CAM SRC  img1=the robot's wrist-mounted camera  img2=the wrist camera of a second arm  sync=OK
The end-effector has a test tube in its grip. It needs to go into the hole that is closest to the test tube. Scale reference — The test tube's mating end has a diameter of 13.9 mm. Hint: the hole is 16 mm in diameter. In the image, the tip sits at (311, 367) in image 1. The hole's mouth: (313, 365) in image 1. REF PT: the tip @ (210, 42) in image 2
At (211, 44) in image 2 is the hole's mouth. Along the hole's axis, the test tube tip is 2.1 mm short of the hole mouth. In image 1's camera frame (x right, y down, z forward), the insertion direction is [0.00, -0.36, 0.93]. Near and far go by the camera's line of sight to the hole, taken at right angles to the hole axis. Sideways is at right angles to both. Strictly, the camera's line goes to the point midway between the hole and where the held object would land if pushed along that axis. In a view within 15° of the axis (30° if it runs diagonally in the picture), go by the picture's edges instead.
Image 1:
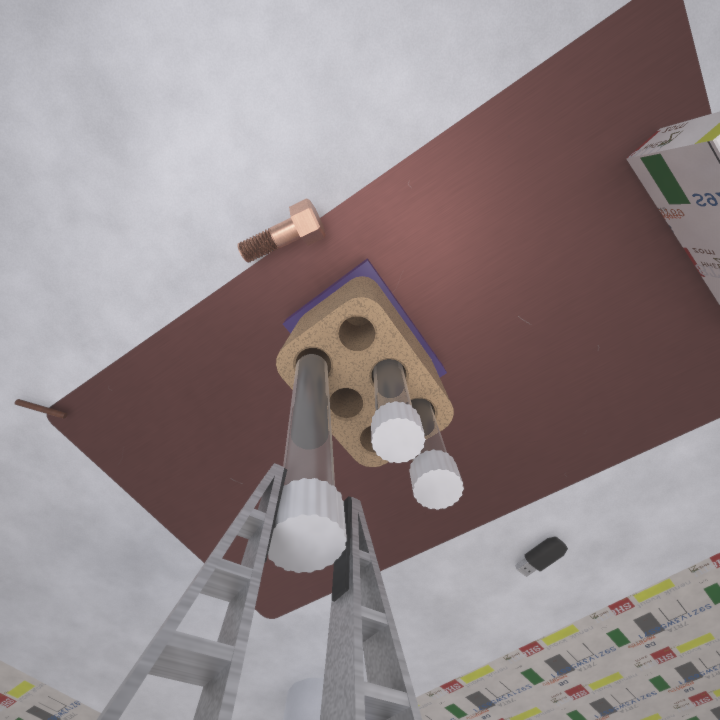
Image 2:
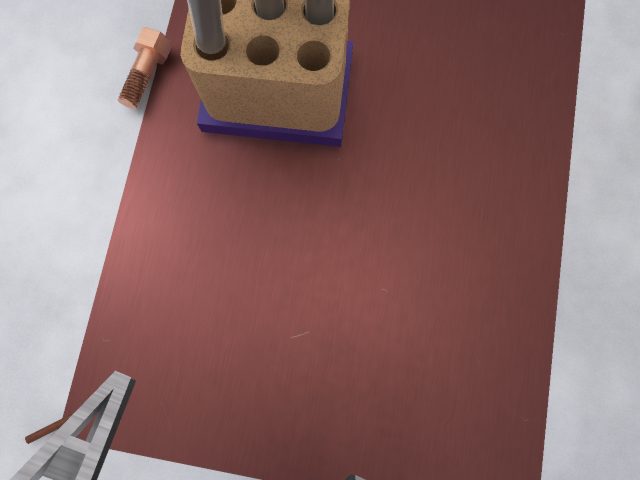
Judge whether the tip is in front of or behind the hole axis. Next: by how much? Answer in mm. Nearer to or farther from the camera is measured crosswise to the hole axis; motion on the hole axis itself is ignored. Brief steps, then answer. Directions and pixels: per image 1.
Image 1: tip at (311, 367), hole at (313, 365)
Image 2: tip at (210, 42), hole at (211, 44)
Let g be the gap along the axis, d the offset away from image 1's camera, and s the offset to the right in image 1
s ≈ -0.2 mm
In image 1 it looks 1.2 mm out along the axis: 0.41 g + 0.91 d = 1.2
In image 2 it looks 0.8 mm out along the axis: 0.56 g - 0.83 d + 0.09 s = 0.8
Solving: g = 2.0 mm, d = 0.4 mm
Answer: 0.4 mm behind
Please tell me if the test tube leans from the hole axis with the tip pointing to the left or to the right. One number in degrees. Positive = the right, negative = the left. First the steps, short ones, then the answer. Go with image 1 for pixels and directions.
Tip at (311, 367)
50 mm back along its center line: (309, 433)
If it were straight, that would be at (289, 430)
The difference has a component of 19.9 px to the right
At about 3.18 px/mm, that's 19.9 / 3.18 = 6.3 mm
Its rear end leans asin(6.3 / 50) = 7° that way, so its tip points to the left
Answer: -7
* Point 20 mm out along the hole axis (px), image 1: (306, 384)
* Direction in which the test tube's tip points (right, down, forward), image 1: [-0.12, -0.39, 0.91]
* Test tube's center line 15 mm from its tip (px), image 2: (207, 21)
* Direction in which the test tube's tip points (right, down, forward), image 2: [-0.09, 0.27, 0.96]
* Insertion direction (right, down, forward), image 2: [0.01, 0.21, 0.98]
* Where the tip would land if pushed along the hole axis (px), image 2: (211, 44)
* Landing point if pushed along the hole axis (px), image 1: (312, 365)
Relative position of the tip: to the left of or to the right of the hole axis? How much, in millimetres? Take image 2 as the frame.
0.2 mm left
